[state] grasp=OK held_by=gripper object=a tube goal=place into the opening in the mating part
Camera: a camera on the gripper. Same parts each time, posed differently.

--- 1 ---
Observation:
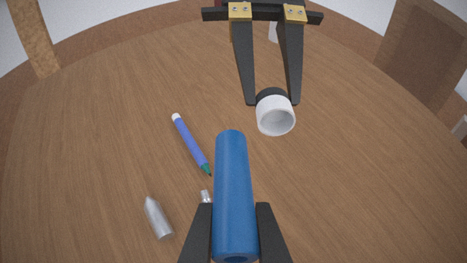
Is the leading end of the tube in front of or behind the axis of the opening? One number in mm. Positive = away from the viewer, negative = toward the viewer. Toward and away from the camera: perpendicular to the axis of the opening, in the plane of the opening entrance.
+8.3

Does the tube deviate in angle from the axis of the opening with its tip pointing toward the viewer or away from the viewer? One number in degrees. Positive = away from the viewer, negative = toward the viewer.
+9.0

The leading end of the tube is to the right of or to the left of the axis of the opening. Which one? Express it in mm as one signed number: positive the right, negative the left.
-31.1
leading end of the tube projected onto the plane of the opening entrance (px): [230, 137]
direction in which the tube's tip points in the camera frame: [-0.04, -0.61, 0.79]

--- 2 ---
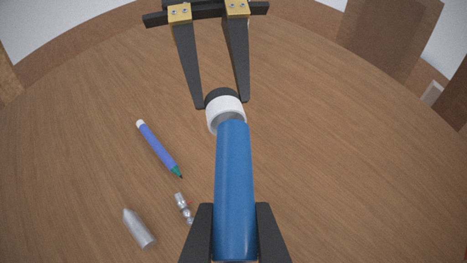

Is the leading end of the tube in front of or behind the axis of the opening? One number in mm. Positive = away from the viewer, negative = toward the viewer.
+2.0

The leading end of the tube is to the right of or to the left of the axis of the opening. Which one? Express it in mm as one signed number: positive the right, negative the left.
+2.3
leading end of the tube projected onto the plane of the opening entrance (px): [231, 125]
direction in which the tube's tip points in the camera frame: [-0.01, -0.76, 0.65]

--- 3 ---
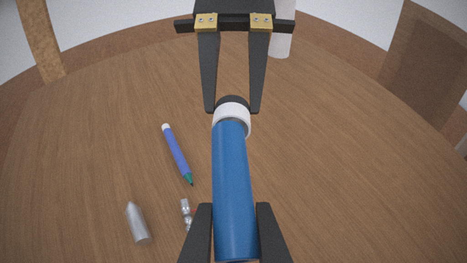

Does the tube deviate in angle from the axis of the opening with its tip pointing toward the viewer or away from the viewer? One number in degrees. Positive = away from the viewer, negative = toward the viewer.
-5.1

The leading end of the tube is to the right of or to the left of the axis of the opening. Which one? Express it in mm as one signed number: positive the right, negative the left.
-2.1
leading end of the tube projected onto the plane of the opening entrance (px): [227, 130]
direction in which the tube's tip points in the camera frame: [-0.07, -0.74, 0.67]

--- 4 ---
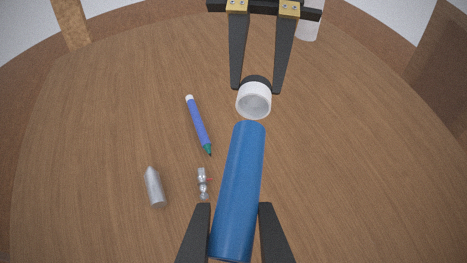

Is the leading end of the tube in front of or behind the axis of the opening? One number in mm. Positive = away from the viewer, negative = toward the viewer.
+0.2

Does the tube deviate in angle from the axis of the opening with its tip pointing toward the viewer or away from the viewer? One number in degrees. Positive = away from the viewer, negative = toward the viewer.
0.0

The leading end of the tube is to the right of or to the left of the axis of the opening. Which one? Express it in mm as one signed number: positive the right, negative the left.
0.0
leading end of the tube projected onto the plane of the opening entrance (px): [252, 107]
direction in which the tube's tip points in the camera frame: [0.16, -0.75, 0.64]

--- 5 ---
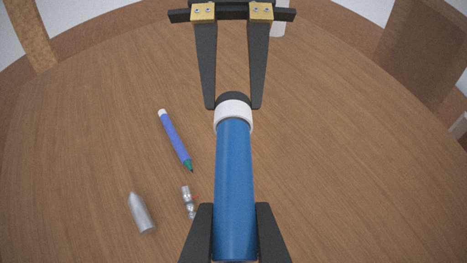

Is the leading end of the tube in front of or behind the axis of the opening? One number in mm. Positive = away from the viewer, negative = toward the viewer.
0.0

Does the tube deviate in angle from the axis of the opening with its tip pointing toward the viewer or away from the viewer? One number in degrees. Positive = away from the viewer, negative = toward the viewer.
0.0

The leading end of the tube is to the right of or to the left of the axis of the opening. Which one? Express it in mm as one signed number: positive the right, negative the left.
0.0
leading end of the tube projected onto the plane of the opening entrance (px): [233, 128]
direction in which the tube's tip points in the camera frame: [-0.01, -0.76, 0.65]

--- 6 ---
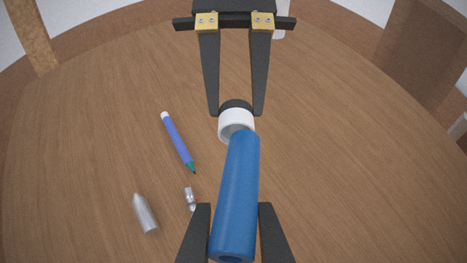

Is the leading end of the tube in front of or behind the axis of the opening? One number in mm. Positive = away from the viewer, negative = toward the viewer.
+1.3

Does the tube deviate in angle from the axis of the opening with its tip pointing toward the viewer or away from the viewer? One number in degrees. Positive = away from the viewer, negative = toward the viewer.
+12.2

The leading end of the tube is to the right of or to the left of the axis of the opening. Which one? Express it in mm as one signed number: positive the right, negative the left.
+5.4
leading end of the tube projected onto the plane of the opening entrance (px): [244, 135]
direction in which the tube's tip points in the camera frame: [0.12, -0.61, 0.78]

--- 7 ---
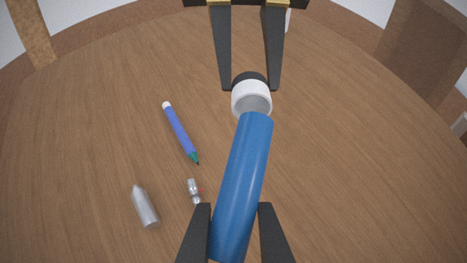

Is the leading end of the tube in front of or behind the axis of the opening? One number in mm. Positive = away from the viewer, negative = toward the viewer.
+1.3

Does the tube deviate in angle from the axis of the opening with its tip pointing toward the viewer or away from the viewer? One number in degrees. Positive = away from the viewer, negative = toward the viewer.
-11.3

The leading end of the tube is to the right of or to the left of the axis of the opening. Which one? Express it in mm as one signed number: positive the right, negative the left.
+1.8
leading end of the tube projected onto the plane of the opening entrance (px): [255, 110]
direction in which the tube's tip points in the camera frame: [0.24, -0.87, 0.44]

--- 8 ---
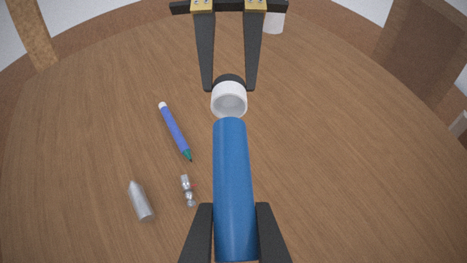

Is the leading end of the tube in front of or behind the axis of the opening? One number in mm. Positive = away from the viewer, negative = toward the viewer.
-0.1

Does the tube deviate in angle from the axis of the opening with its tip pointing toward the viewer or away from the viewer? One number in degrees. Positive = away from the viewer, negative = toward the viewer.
-3.5

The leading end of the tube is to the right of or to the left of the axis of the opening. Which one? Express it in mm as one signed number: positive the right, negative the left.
+0.3
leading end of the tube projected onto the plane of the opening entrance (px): [229, 107]
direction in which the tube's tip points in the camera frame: [-0.05, -0.80, 0.60]
